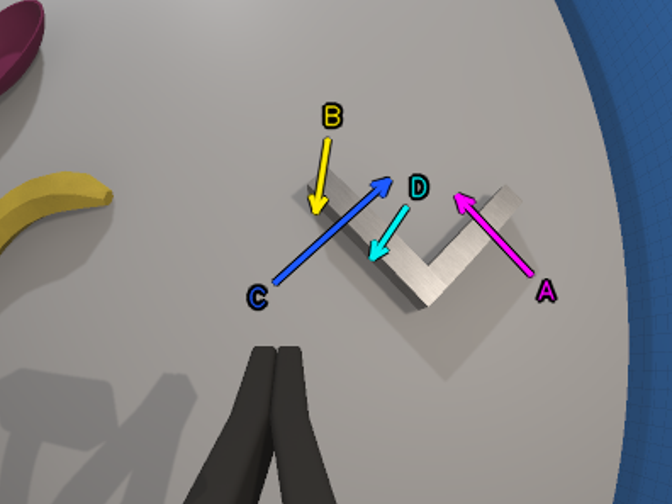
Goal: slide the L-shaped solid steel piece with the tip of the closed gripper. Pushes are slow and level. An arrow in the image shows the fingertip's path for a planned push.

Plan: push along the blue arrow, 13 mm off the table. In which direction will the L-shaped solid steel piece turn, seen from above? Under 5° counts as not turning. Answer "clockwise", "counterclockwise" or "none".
clockwise
